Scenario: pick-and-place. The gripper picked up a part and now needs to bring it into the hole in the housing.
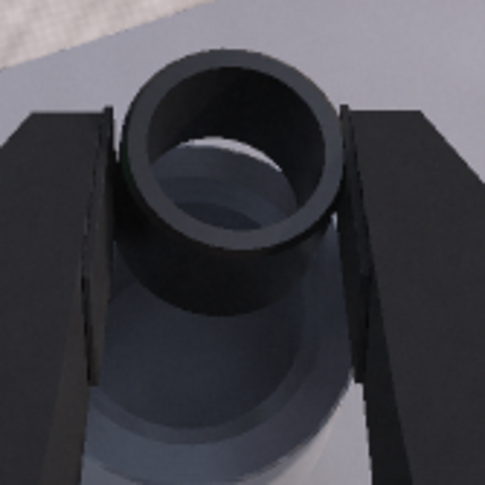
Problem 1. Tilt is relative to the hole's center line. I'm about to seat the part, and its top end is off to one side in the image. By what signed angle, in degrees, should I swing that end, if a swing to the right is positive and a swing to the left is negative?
-5°

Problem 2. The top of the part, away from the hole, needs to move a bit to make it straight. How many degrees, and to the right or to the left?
5° to the left

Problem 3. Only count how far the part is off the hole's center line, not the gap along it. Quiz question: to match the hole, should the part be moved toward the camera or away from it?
Toward it

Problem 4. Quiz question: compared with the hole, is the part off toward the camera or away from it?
Away from it

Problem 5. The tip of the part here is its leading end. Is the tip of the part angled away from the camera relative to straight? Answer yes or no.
no

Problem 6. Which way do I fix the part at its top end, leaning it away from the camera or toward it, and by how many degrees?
Toward the camera, 2°

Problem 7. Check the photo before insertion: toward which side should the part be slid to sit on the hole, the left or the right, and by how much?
The left, 2 mm
